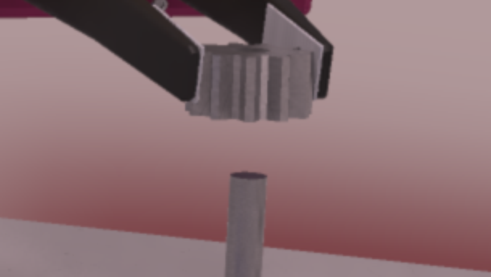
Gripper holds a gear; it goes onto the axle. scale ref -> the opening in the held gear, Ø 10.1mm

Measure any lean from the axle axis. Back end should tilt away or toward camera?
toward
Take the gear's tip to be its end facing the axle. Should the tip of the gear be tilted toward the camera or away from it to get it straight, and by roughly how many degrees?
Away from the camera, 2°
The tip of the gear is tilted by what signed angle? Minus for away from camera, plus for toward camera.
+2°
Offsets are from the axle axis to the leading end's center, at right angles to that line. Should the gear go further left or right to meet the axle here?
right
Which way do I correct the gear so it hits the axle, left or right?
right
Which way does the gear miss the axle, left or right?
left
